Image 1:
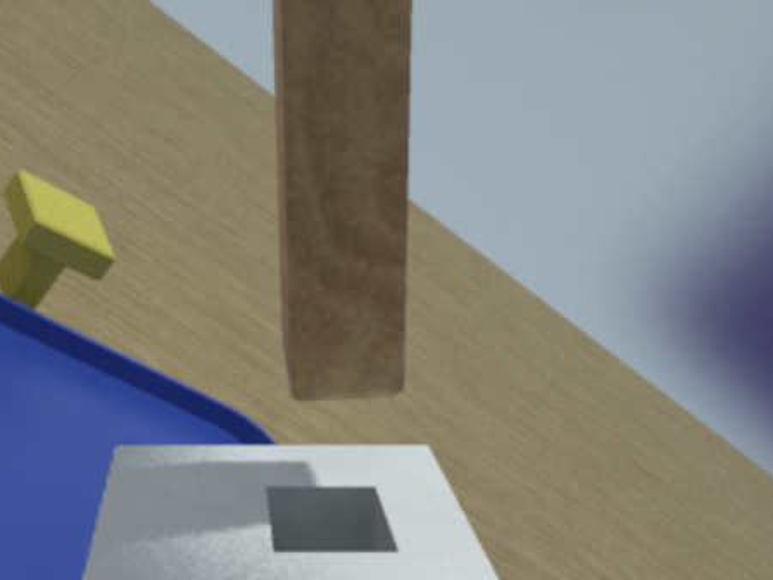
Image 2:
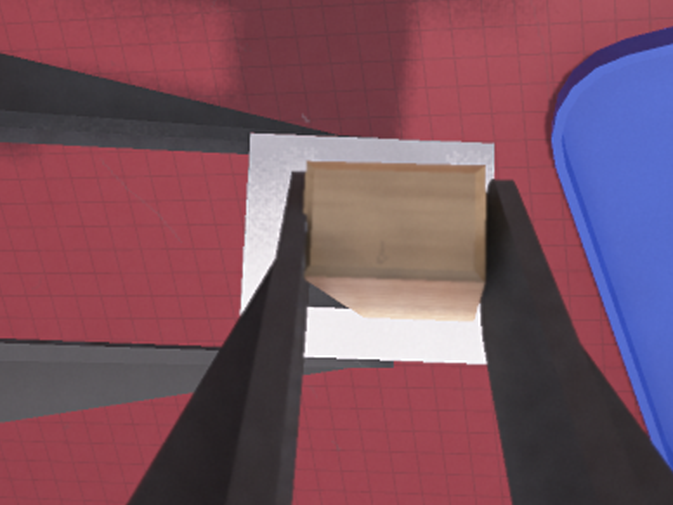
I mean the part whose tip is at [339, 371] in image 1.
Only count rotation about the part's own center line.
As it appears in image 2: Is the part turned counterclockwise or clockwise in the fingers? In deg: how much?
0 degrees
